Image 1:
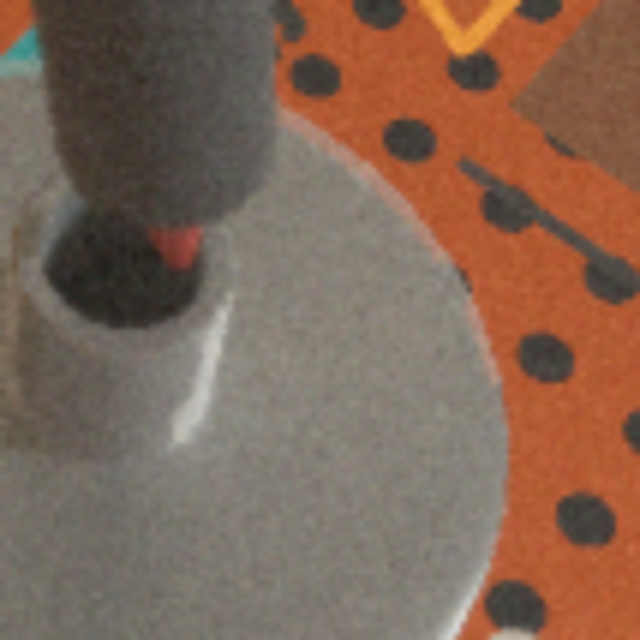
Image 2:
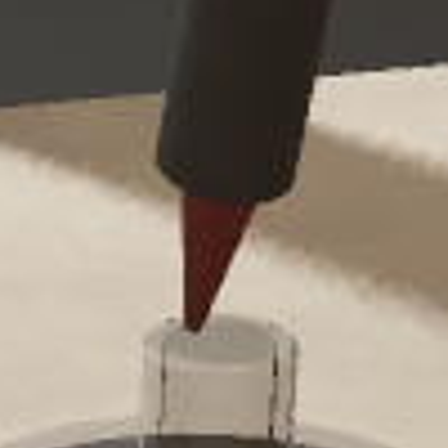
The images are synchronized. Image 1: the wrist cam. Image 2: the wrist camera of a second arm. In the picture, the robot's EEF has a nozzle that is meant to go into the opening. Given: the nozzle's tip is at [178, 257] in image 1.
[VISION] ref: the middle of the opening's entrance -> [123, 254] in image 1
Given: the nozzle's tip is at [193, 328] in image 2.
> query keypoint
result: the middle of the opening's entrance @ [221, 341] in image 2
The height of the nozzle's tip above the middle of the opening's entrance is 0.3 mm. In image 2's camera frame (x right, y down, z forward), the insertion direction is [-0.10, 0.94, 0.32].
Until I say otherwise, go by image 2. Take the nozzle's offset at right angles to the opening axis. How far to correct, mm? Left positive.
-3 mm
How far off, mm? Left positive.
3 mm
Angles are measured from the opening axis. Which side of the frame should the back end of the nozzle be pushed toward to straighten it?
Left
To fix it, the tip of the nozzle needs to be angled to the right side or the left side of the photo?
It needs to be angled to the right side.
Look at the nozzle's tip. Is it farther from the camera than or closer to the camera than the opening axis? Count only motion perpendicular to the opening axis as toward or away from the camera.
farther
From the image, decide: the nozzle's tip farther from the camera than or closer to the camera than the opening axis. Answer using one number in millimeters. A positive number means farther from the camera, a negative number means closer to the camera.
+3
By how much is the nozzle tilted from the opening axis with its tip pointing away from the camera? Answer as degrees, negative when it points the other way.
+4
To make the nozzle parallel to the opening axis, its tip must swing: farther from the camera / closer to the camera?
closer
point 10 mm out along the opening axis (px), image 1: [133, 192]
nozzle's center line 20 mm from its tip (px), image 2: [224, 169]
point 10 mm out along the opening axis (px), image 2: [226, 259]
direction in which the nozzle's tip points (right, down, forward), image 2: [-0.22, 0.91, 0.36]
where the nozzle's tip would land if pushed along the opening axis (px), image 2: [193, 331]
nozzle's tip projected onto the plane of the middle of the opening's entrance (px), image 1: [177, 259]
